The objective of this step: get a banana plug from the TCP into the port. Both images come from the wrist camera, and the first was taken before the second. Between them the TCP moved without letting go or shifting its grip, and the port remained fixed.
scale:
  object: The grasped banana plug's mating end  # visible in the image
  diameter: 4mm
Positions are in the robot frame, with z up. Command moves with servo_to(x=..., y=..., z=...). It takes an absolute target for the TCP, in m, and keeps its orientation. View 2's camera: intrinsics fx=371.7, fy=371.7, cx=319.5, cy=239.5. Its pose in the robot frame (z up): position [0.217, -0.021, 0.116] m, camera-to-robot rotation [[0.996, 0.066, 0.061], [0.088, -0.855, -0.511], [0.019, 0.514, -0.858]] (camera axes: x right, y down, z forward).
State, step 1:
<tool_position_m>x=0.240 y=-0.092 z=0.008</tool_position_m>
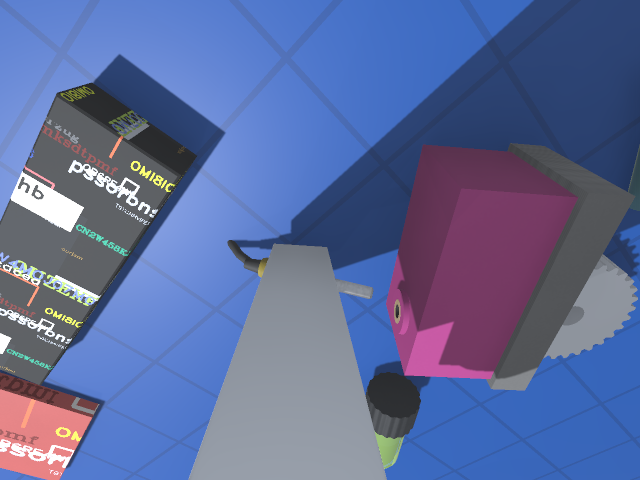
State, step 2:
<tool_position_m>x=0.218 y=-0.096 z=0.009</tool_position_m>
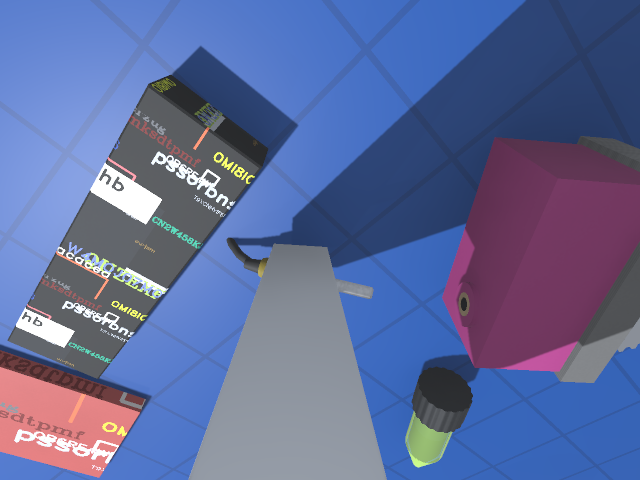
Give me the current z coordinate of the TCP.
0.009
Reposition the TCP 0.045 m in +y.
servo_to(x=0.218, y=-0.051, z=0.009)
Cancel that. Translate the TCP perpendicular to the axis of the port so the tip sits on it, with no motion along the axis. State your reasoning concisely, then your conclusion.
Now at x=0.218 y=-0.096 z=0.009
Move by x=0.000 y=-0.002 z=0.000
x: 0.218 + 0.000 = 0.218
y: -0.096 - 0.002 = -0.098
z: 0.009 + 0.000 = 0.009
Final answer: servo_to(x=0.218, y=-0.098, z=0.009)
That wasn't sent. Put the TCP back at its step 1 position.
servo_to(x=0.240, y=-0.092, z=0.008)
